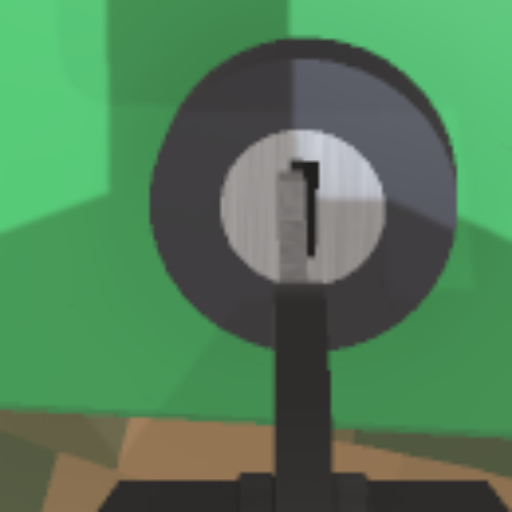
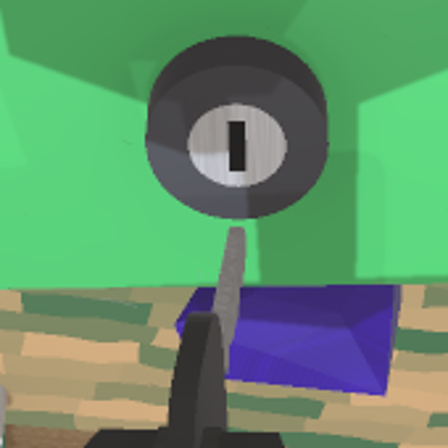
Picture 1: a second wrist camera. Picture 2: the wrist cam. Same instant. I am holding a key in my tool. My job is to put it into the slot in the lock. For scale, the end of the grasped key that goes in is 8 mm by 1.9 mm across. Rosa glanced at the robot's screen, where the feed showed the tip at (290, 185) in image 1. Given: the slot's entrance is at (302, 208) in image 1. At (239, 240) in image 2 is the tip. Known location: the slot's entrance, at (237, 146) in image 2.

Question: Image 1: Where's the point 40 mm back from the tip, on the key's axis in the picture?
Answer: (298, 482)
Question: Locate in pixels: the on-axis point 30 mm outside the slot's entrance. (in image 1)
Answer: (277, 340)
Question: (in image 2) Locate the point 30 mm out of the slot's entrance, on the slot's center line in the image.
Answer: (233, 284)
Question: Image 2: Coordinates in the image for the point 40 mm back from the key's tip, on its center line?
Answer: (206, 412)
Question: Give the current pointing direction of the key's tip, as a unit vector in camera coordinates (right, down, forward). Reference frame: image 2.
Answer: [0.07, -0.64, 0.77]
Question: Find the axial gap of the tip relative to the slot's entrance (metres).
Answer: 0.0134 m
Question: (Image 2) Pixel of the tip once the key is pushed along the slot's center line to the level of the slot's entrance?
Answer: (240, 182)
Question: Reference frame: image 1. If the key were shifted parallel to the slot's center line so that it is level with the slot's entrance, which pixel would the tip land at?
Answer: (301, 137)
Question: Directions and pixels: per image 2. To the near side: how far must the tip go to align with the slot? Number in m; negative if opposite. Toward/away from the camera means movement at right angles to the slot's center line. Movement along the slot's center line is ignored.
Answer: 0.0063
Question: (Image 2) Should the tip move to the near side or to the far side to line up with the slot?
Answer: Near side
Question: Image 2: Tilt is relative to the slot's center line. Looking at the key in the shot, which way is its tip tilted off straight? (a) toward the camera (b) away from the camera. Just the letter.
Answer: b
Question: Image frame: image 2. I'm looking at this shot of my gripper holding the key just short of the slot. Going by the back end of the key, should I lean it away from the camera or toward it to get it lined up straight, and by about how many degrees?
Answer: Away from the camera, 8.6°
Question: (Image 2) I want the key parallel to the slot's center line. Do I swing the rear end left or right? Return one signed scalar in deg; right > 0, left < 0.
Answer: 5.0
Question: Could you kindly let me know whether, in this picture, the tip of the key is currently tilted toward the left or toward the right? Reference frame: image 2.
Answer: The tip is tilted toward the right.
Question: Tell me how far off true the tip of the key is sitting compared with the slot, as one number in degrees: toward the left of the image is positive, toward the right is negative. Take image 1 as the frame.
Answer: 5.9°
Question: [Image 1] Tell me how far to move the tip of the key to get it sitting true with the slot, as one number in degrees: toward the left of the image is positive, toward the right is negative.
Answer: -5.9°
